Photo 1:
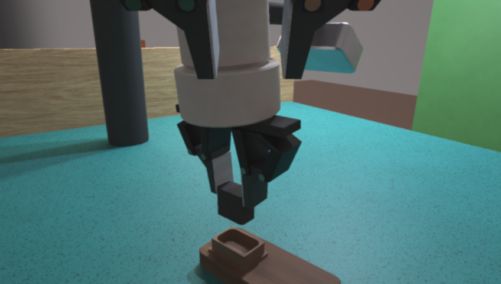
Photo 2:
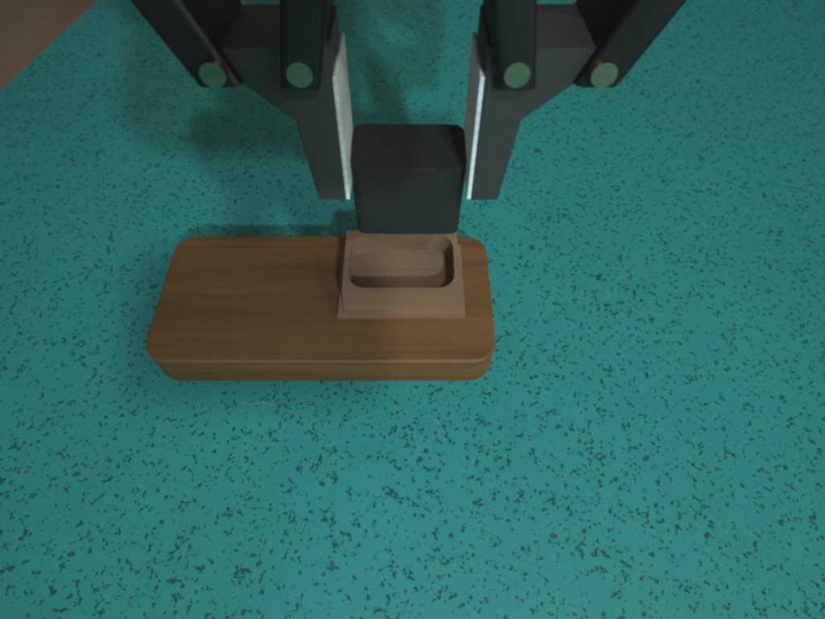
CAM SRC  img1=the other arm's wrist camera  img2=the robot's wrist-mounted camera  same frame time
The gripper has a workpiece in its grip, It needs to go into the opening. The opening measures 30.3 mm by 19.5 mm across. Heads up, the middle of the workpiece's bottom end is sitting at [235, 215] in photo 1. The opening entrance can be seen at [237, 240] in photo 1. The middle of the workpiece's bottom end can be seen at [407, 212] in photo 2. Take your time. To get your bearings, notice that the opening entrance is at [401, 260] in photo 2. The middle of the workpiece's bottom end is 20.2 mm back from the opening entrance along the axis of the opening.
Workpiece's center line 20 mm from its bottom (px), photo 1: [235, 190]
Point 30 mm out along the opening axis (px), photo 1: [237, 204]
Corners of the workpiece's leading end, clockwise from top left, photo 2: [359, 190], [456, 191], [458, 234], [356, 233]
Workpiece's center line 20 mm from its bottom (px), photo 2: [408, 151]
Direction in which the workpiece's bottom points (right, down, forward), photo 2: [-0.01, 0.54, 0.84]
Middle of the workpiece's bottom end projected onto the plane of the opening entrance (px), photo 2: [407, 260]
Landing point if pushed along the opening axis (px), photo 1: [236, 239]

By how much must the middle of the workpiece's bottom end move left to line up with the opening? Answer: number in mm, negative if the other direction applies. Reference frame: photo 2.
+1.9

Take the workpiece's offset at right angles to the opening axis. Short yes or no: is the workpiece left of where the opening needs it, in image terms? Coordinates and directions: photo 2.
No

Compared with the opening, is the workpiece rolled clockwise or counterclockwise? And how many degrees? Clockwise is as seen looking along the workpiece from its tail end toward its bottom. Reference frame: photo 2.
0.0°
